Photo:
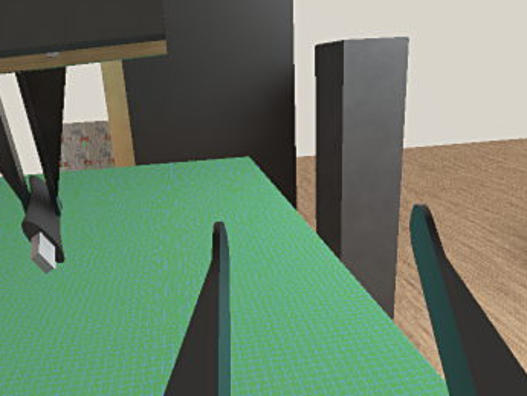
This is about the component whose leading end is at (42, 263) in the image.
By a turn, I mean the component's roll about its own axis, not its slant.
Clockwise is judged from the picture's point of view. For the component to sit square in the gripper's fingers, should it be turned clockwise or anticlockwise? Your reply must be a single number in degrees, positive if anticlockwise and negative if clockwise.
-25
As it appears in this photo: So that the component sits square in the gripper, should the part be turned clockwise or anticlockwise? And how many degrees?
clockwise, 25 degrees
